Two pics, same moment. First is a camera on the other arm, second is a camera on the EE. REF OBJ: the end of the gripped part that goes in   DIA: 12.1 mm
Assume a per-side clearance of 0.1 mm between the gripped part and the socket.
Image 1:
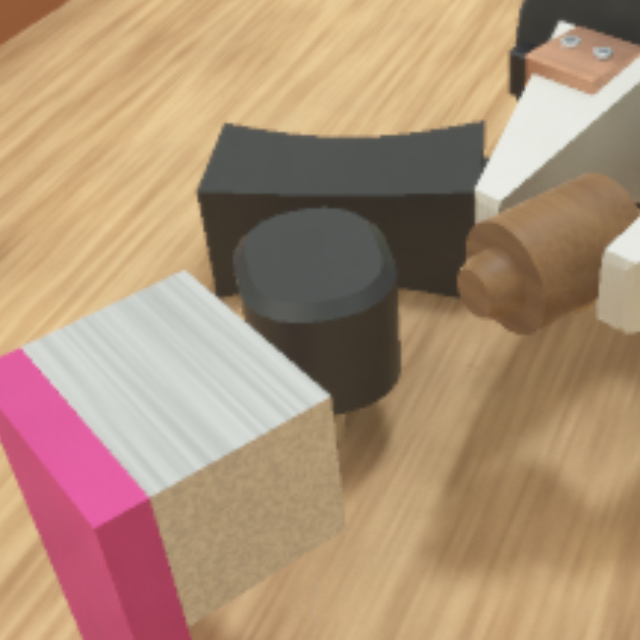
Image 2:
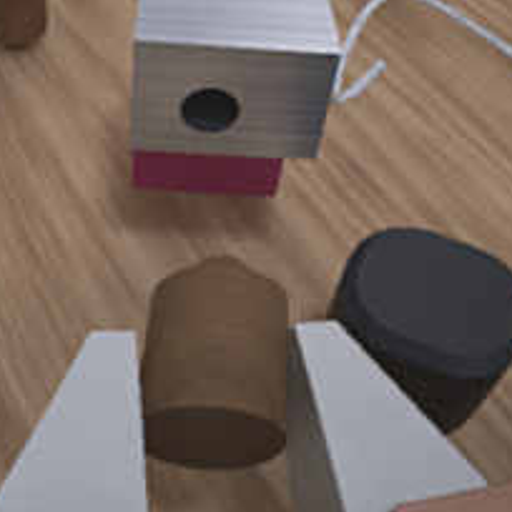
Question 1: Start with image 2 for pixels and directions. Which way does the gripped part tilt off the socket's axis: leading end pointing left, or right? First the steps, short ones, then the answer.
Leading end at x=222, y=272
30 mm back along its center line: x=208, y=436
If it were straight, that would be at x=220, y=437
The difference has a component of 12.1 px left
At about 7.21 px/mm, that's 12.1 / 7.21 = 1.7 mm
Its back end leans asin(1.7 / 30) = 3° that way, so its leading end points right
Answer: Right
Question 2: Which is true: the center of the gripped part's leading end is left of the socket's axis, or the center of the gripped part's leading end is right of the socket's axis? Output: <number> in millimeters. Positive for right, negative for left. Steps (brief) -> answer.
Leading end at x=222, y=272, socket at x=209, y=110
Gap along the axis ≈ 42.5 mm
Pushed straight in, it lands at x=219, y=103
Its miss has a component of 10.0 px right
Scale that way ≈ 4.93 px/mm
Offset = 10.0 / 4.93 = 2.0 mm
Answer: 2.0
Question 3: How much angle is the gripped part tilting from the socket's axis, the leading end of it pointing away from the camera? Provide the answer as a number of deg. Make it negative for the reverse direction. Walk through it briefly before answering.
If it were straight, the gripped part would be seen about 53° from end-on
It's seen about 53° from end-on
Its back end leans 53 - 53 = 0°
Answer: 0
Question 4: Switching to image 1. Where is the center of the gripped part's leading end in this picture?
x=473, y=293
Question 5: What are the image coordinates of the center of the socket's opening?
x=280, y=420
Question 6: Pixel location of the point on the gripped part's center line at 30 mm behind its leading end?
x=602, y=230
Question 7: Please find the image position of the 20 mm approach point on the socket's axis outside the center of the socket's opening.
x=378, y=365
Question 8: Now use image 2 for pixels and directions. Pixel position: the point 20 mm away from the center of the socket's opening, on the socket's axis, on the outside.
x=210, y=182
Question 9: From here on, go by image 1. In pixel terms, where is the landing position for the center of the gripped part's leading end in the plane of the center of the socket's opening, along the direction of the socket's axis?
x=272, y=404
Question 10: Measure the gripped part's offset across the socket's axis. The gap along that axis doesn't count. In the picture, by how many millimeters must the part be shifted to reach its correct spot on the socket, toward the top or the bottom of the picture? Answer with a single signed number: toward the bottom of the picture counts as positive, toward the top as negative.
+2.8 mm
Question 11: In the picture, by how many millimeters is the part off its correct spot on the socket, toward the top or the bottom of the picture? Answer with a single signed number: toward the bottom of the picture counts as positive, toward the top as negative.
-2.8 mm
